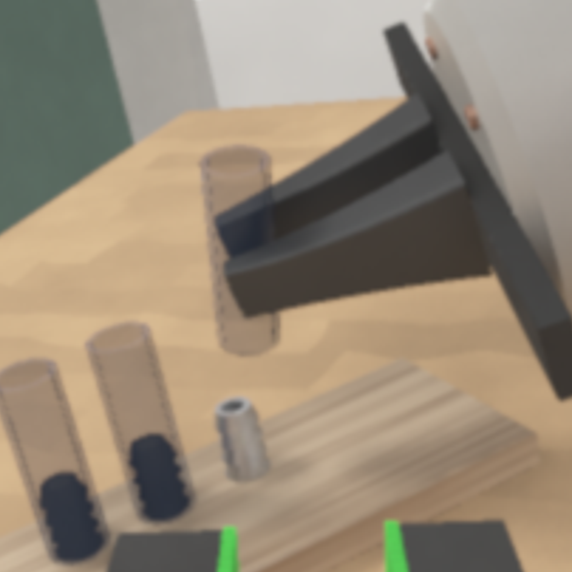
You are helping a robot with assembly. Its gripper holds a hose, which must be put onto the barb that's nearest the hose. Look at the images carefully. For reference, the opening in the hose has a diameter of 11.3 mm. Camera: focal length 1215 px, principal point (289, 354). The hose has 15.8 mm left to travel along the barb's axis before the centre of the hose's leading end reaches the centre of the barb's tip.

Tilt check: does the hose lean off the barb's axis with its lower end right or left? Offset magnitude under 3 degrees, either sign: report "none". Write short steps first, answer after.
Lower end at (249, 338)
30 mm back along its center line: (239, 220)
If it were straight, that would be at (219, 212)
The difference has a component of 17.1 px right
At about 4.79 px/mm, that's 17.1 / 4.79 = 3.6 mm
Its rear end leans asin(3.6 / 30) = 7° that way, so its lower end points left
Answer: Left
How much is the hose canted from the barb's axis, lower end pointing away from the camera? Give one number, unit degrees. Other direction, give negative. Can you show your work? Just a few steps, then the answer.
If it were straight, the hose would be seen about 65° from end-on
It's seen about 55° from end-on
Its rear end leans 65 - 55 = 10° towards the camera, so its lower end points away from the camera
Answer: 10
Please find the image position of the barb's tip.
(232, 406)
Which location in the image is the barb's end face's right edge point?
(250, 401)
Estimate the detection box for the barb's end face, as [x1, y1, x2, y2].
[214, 396, 250, 415]
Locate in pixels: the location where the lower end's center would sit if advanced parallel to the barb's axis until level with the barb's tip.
(263, 399)
